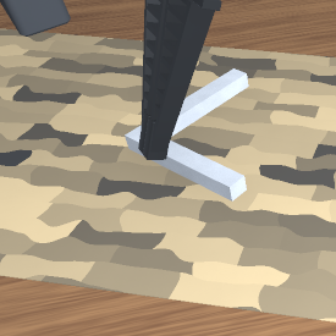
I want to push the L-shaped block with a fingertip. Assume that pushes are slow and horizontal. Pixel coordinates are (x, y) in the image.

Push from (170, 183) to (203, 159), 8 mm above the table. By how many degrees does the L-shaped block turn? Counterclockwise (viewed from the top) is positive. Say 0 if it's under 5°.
14
